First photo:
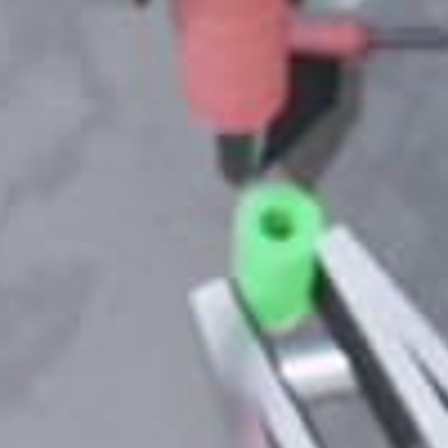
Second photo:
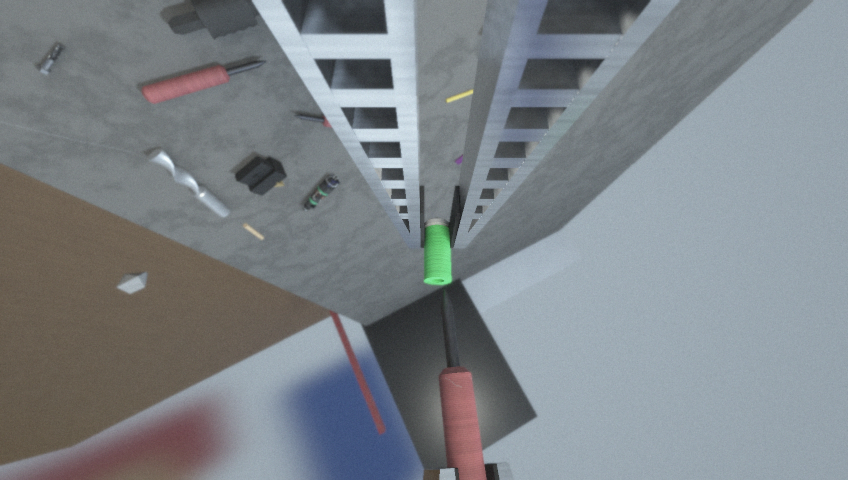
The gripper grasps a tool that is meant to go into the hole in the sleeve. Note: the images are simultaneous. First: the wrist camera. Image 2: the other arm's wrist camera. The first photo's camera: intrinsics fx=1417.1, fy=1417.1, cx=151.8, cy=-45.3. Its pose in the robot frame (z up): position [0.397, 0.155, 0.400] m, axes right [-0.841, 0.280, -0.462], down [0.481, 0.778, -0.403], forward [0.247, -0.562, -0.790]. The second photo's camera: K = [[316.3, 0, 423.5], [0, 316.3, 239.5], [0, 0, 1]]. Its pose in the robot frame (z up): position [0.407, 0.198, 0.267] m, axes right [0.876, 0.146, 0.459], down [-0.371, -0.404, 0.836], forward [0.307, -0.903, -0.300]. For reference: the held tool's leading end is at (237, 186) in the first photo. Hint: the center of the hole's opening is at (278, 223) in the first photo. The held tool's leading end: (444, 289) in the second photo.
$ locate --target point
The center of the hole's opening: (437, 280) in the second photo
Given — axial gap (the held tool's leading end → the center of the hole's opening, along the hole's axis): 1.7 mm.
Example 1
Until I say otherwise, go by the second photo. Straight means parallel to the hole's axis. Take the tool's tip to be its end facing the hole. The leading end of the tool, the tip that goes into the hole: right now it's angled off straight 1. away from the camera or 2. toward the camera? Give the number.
1
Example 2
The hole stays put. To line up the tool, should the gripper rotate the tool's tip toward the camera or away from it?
Rotate the tip 3° toward the camera.
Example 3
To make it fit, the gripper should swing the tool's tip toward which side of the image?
Right
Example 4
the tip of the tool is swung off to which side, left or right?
left
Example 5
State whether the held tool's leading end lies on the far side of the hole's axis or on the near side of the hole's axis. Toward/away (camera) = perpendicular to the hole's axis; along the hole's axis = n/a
Far side
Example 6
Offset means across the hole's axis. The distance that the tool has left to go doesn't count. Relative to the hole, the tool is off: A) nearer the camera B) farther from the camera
B
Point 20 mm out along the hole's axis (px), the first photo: (288, 143)
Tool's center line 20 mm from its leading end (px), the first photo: (234, 120)
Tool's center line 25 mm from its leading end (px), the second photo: (452, 360)
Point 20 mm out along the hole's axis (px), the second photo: (438, 338)
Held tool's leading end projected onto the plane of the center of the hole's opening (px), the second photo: (444, 285)
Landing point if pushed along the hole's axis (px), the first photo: (237, 193)
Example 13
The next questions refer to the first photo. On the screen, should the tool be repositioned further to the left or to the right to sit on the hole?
It should be repositioned further to the right.
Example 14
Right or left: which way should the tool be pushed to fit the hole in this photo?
It should be pushed to the right.
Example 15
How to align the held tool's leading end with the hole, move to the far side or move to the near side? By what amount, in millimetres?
3.3 mm to the near side
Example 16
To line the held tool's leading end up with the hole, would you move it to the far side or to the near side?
Near side
